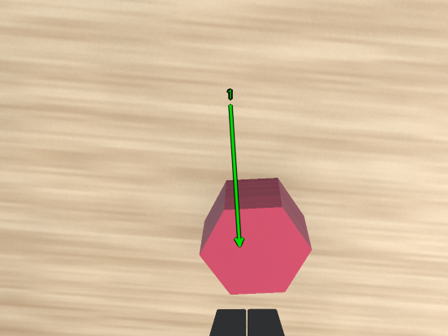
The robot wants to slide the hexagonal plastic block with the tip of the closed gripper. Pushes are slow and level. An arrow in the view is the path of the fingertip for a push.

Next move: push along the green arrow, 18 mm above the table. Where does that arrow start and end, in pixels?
From (230, 105) to (239, 245)

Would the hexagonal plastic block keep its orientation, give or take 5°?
No
